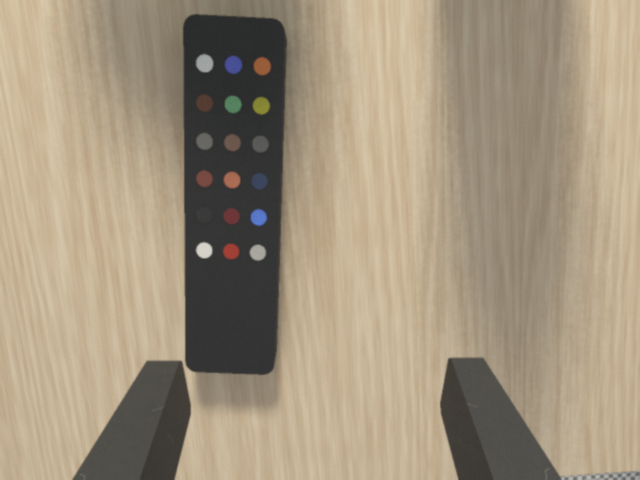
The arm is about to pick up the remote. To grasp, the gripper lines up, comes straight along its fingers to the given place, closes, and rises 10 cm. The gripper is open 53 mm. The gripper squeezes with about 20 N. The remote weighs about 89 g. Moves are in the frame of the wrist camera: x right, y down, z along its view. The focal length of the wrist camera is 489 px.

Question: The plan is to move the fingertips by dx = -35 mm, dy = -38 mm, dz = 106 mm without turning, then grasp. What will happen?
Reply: The fingers miss it, and close on air.
